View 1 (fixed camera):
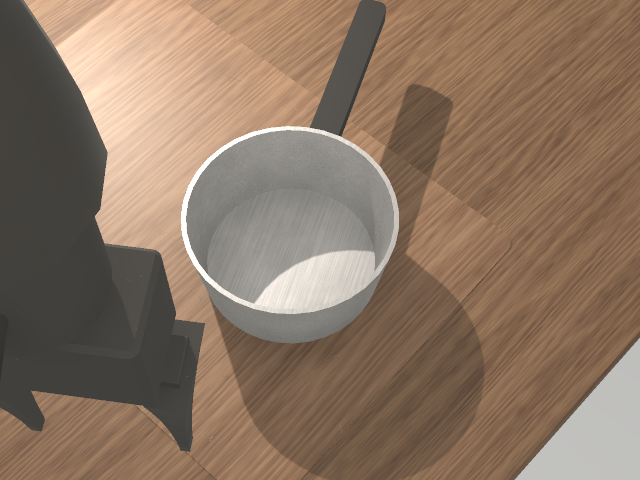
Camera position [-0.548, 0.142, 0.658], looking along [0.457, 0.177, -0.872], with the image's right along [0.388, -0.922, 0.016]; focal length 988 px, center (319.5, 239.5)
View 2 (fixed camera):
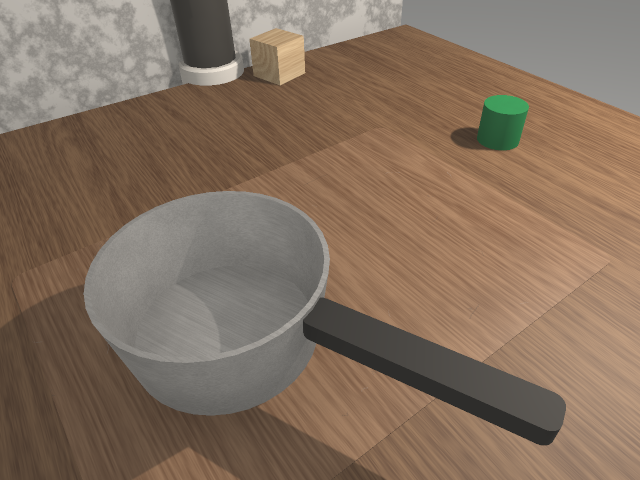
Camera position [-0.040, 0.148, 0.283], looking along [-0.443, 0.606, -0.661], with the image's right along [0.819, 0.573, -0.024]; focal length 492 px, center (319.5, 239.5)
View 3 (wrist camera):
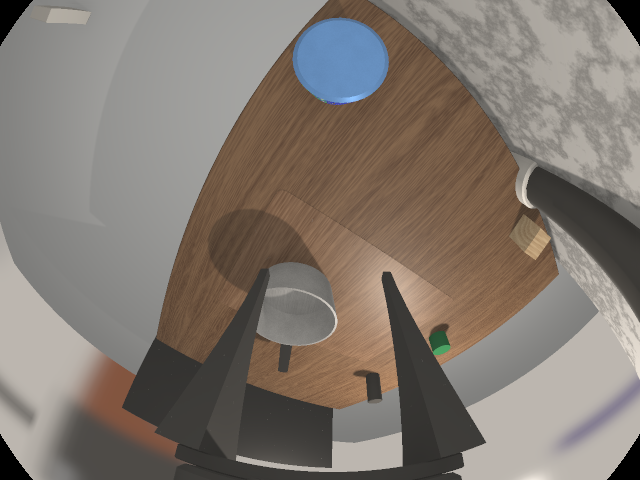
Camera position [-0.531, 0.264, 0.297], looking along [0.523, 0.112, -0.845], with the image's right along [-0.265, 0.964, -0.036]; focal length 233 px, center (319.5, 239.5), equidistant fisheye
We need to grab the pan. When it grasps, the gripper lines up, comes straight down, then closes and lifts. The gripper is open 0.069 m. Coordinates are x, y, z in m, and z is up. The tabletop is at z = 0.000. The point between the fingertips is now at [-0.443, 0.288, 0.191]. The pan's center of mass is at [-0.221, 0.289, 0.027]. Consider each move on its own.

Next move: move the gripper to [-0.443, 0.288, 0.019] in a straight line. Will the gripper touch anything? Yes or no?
No

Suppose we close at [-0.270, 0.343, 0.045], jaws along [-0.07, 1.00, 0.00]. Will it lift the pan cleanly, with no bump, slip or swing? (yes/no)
no
